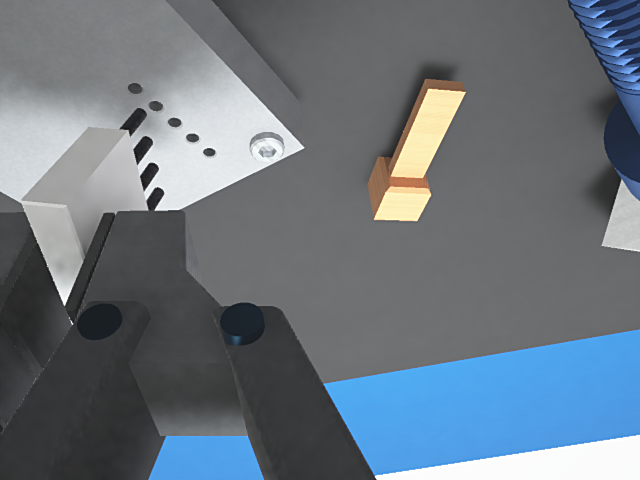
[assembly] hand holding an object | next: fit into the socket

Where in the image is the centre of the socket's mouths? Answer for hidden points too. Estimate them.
(174, 123)

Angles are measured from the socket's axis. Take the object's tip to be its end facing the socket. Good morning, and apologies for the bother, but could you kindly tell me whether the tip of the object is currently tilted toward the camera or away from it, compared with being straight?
Away

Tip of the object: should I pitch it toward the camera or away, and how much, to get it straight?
Toward, 11.1°

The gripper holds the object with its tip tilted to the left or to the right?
The tip is tilted to the right.

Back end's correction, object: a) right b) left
a

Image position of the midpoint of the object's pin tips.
(153, 167)

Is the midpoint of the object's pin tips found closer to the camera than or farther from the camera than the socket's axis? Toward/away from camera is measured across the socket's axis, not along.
Closer

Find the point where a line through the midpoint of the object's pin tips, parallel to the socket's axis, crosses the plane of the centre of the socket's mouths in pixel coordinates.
(157, 108)

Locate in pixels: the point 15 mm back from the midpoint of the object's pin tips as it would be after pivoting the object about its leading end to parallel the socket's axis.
(148, 240)

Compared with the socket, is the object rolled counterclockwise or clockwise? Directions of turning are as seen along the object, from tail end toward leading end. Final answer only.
Clockwise

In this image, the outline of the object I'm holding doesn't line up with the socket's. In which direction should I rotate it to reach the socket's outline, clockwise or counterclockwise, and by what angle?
Counterclockwise, 29.1°.

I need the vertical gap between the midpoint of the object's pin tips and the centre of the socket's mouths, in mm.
14.2

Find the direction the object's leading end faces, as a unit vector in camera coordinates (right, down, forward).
[0.17, -0.64, 0.75]

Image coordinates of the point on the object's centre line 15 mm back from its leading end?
(115, 221)
